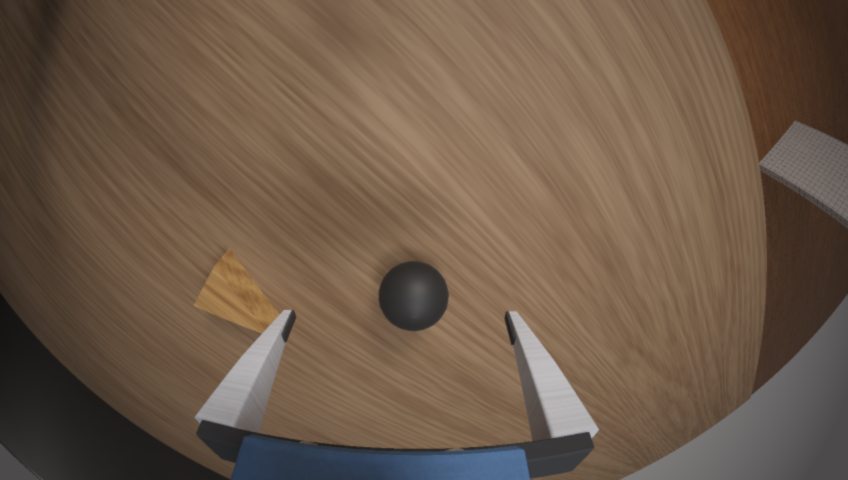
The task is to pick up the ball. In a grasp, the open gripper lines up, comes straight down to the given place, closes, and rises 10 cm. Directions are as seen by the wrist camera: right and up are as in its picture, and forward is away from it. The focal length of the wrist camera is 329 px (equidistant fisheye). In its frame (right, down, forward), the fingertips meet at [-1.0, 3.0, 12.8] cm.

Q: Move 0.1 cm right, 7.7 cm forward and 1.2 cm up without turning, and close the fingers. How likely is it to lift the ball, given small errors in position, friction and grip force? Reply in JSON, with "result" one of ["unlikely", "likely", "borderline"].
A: {"result": "unlikely"}

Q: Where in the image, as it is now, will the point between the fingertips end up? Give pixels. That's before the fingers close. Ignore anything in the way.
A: [409, 268]

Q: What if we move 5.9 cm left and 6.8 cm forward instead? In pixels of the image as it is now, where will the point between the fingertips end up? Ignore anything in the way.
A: [312, 288]

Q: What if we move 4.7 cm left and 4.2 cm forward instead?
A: [318, 296]

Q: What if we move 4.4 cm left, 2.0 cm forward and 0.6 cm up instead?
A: [309, 290]

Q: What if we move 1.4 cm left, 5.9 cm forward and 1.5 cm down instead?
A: [382, 318]

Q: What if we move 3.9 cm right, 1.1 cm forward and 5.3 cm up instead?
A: [490, 186]

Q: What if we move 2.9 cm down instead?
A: [398, 382]

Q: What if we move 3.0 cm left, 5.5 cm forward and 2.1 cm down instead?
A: [354, 328]

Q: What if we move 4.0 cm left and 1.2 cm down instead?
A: [304, 341]
